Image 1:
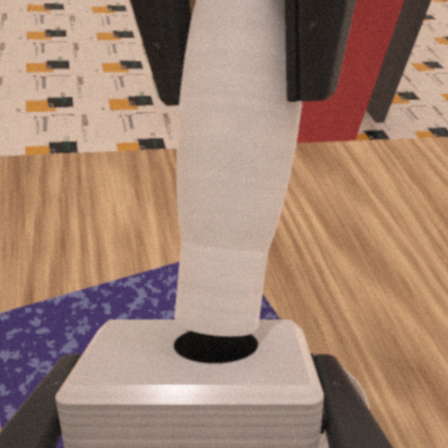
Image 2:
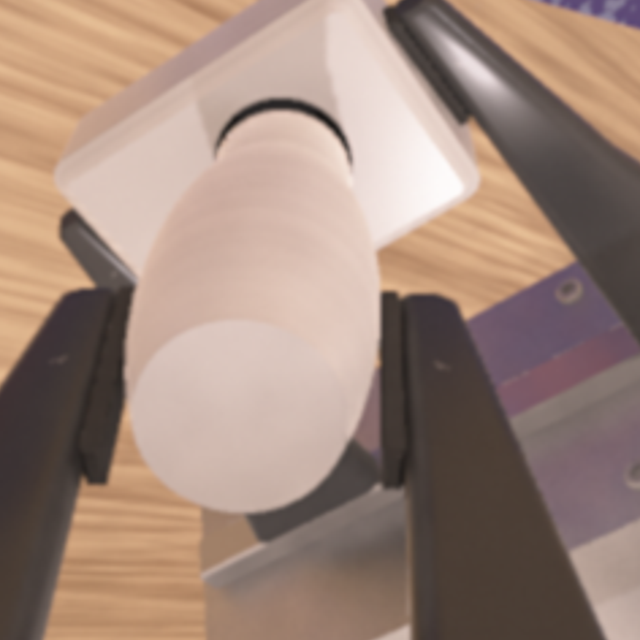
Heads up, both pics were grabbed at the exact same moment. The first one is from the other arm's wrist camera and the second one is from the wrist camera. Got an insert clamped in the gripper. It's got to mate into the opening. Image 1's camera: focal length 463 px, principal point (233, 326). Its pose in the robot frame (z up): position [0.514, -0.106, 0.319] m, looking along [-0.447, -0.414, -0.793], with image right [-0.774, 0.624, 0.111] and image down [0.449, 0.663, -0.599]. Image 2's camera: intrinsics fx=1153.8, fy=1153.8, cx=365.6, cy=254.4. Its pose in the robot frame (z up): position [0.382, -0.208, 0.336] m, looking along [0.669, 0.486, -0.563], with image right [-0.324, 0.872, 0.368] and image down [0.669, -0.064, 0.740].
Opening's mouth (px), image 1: (216, 343)
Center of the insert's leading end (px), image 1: (216, 324)
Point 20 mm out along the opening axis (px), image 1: (214, 247)
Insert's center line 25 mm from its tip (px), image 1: (230, 196)
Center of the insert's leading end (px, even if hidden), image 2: (282, 176)
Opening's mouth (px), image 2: (283, 160)
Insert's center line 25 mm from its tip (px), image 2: (270, 242)
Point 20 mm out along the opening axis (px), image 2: (274, 240)
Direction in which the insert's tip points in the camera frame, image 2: [-0.02, -0.34, 0.94]
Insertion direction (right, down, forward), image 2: [-0.01, -0.52, 0.86]
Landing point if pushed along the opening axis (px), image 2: (284, 160)
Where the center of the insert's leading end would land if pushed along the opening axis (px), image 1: (216, 343)
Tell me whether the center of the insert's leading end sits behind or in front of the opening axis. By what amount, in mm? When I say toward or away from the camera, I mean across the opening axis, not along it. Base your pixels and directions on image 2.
0 mm
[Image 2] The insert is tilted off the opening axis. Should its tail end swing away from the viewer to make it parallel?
Yes
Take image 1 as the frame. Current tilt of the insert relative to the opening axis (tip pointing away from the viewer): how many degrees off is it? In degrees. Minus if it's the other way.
-9
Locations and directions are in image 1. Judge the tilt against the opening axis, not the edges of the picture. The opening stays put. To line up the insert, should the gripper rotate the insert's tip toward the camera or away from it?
Rotate the tip 9° away from the camera.
